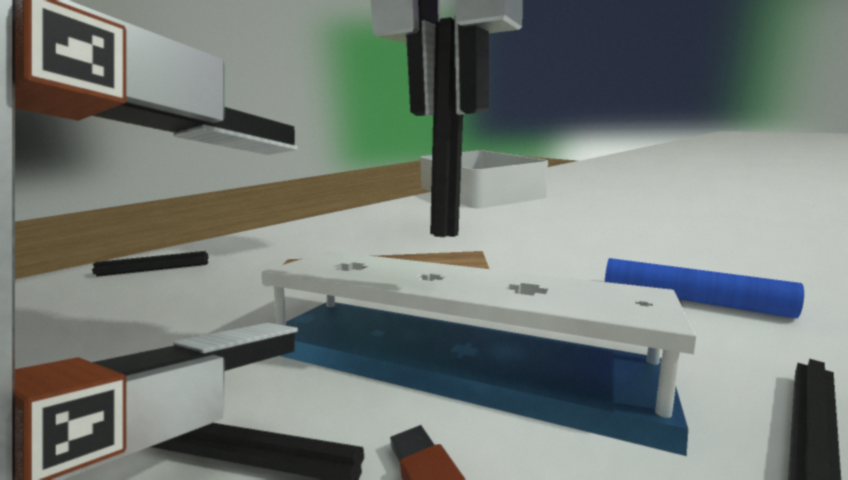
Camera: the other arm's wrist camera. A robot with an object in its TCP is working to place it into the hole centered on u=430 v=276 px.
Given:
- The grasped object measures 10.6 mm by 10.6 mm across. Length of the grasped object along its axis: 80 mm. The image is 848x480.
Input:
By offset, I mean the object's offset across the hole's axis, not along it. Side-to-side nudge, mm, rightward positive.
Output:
-5.6 mm

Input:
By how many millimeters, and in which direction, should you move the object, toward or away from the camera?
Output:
24.8 mm away from the camera

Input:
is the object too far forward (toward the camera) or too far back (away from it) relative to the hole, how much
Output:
too far forward, 24.8 mm

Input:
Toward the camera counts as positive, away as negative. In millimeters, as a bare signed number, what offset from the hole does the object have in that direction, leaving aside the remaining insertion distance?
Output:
24.8
